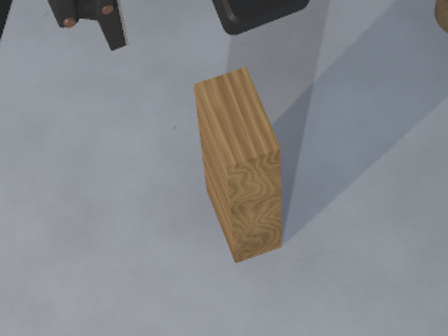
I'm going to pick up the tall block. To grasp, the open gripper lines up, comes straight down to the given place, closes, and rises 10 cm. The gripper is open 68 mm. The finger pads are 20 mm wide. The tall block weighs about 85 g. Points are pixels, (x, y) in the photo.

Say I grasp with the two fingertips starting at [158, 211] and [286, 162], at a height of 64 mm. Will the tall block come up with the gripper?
Yes
